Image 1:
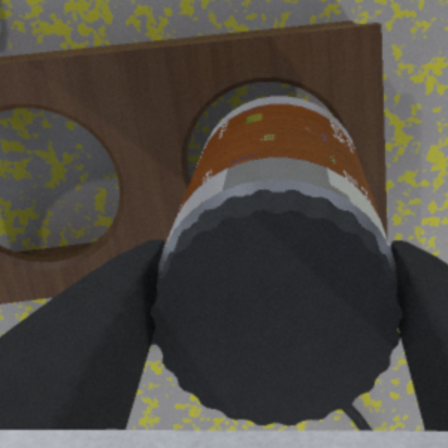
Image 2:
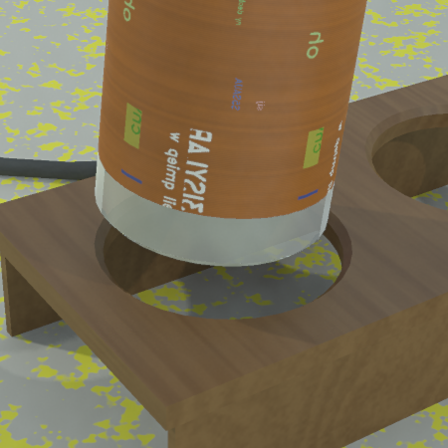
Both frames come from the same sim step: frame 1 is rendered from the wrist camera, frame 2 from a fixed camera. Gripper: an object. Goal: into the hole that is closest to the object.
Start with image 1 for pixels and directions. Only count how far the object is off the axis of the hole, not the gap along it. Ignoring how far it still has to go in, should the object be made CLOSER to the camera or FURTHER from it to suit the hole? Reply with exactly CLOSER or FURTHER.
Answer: CLOSER
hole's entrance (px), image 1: (267, 163)
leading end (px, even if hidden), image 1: (279, 173)
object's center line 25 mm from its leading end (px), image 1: (279, 198)
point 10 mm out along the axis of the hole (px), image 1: (269, 172)
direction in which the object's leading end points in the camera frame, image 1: [0.00, -0.39, 0.92]
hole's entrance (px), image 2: (224, 242)
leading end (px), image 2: (212, 208)
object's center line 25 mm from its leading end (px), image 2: (223, 114)
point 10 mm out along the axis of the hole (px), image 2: (225, 207)
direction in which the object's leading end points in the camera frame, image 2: [-0.16, 0.84, 0.51]
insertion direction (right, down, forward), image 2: [-0.08, 0.82, 0.57]
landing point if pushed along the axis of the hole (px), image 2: (211, 244)
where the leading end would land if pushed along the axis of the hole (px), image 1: (277, 164)

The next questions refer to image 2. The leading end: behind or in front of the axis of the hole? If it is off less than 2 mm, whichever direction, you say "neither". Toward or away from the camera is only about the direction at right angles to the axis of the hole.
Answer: neither

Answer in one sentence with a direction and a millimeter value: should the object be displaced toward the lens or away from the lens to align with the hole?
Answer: It should be displaced 1.3 mm away from the lens.
